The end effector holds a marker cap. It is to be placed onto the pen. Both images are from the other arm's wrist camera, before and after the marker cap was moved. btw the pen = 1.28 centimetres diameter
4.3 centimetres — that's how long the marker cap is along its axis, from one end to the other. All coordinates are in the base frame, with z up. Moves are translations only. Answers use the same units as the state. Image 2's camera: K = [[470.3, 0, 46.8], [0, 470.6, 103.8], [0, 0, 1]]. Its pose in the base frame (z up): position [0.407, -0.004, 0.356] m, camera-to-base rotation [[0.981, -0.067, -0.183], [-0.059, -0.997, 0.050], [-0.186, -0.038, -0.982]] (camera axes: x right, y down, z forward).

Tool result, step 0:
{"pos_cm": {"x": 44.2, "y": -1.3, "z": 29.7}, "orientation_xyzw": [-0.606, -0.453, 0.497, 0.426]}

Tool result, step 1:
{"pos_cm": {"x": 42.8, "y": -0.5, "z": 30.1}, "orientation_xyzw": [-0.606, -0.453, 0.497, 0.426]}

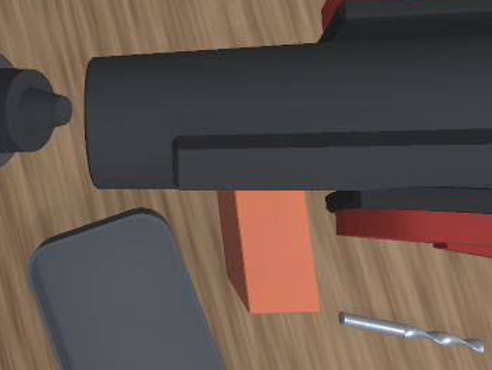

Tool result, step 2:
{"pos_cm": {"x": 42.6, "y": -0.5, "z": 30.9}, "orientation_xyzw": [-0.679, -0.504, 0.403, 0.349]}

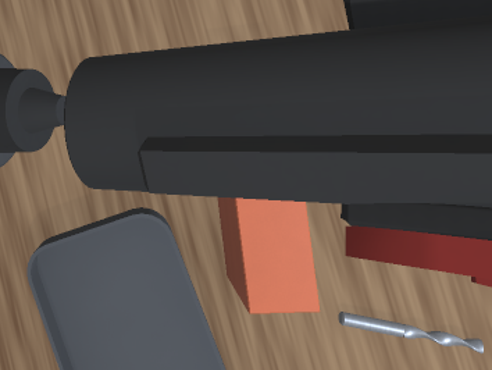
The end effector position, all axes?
{"x": 42.6, "y": -0.5, "z": 30.9}
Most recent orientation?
[-0.679, -0.504, 0.403, 0.349]
